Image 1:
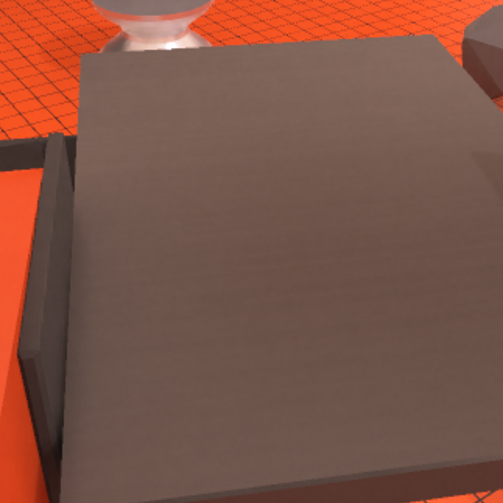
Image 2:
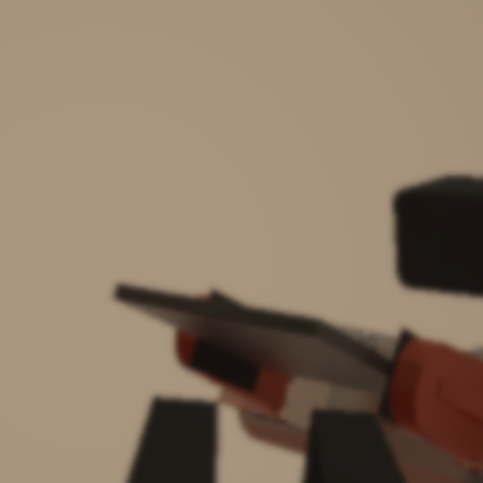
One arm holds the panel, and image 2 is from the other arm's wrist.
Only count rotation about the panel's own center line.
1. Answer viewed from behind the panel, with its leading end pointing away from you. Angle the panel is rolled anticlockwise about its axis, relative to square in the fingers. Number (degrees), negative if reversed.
-2
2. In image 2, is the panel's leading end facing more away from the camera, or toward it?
toward
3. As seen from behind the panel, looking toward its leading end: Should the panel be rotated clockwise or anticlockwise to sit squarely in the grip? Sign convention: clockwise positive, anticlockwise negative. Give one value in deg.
-2
